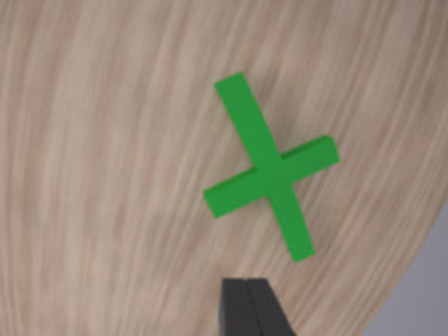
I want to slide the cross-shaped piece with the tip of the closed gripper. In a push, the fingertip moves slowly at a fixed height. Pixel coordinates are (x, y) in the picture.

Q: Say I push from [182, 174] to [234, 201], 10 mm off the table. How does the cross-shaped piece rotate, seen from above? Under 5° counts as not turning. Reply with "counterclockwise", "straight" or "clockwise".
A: counterclockwise
